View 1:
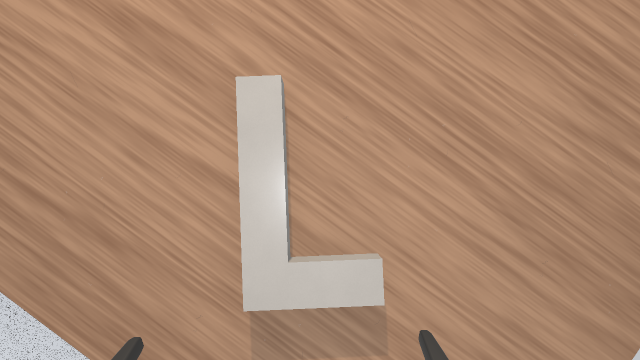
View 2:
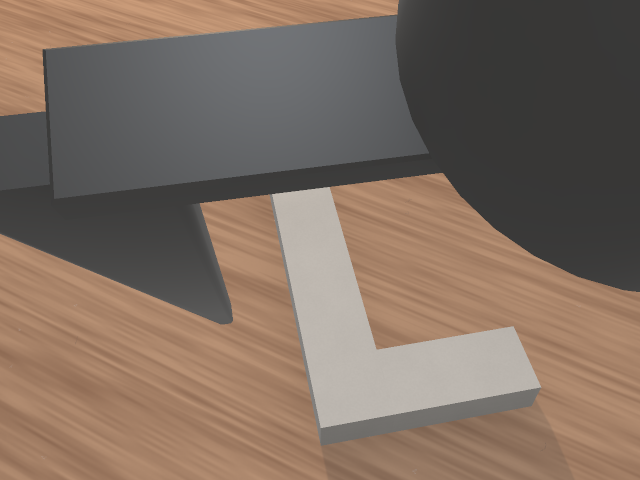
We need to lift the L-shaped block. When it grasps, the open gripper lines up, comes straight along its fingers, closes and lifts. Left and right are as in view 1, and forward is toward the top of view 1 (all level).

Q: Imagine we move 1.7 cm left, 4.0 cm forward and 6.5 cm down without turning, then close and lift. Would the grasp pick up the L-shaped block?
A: Yes

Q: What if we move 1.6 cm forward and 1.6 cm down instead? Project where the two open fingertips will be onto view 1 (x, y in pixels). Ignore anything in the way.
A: (164, 287) and (406, 281)

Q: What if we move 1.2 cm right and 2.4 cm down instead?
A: (197, 315) and (426, 309)
